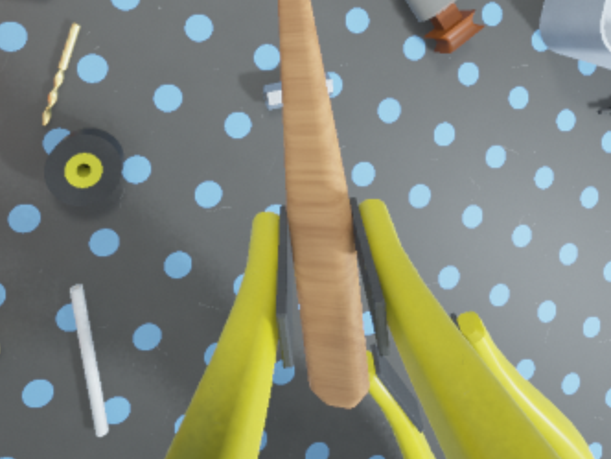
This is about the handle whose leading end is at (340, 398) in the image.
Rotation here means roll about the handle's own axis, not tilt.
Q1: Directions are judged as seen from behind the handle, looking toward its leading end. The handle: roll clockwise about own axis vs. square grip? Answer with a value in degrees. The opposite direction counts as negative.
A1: 18
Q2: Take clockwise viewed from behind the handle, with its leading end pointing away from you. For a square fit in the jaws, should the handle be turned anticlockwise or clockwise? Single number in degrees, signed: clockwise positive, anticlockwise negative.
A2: -18
